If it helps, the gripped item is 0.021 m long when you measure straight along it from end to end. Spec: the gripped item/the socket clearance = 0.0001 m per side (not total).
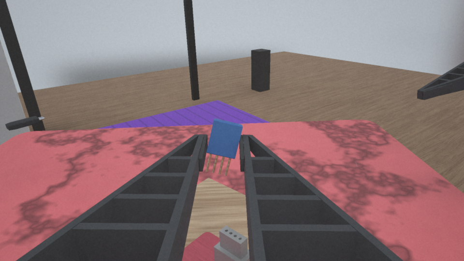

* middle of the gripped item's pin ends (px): (216, 173)
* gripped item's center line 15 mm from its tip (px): (224, 136)
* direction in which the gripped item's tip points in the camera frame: [-0.23, 0.95, 0.21]
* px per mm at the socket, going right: 2.3
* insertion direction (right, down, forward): [0.03, 0.92, 0.40]
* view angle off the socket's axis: 47°
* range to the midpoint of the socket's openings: 13.4 cm
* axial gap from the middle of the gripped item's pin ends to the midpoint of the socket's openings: 30.0 mm
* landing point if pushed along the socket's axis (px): (219, 232)
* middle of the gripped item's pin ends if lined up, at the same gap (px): (230, 174)

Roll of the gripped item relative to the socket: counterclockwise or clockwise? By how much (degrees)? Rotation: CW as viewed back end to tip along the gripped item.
41° counterclockwise

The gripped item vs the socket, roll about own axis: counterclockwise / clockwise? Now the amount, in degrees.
41° counterclockwise

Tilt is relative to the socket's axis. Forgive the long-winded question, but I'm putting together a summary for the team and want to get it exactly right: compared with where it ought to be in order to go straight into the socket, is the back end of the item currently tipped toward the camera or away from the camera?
Away

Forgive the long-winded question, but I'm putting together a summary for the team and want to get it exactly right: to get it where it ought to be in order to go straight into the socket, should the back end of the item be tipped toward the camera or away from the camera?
Toward

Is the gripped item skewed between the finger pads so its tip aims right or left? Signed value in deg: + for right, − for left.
-13

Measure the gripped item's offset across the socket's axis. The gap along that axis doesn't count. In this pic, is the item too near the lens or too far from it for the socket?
Too far
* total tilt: 18°
